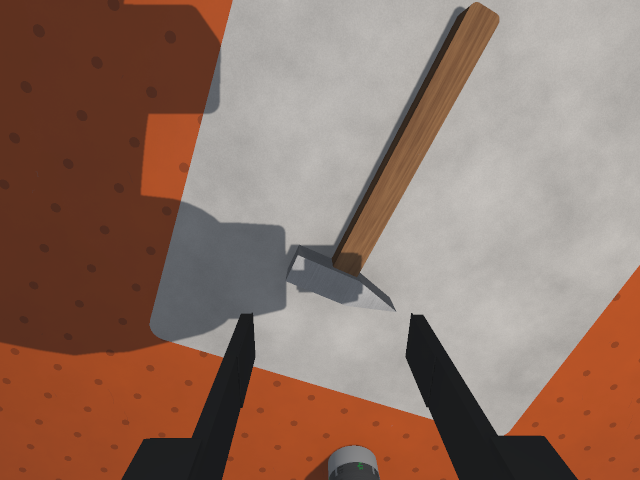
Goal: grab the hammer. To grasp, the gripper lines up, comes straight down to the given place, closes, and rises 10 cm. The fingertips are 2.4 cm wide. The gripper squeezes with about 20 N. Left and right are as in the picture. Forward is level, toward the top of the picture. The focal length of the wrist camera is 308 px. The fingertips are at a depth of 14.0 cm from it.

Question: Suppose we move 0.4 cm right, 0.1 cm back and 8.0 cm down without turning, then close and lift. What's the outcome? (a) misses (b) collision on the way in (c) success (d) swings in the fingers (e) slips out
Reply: c

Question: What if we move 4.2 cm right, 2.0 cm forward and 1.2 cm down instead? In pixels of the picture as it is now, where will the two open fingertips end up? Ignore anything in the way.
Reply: (346, 281) and (492, 282)

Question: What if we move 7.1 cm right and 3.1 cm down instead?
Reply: (393, 299) and (517, 299)
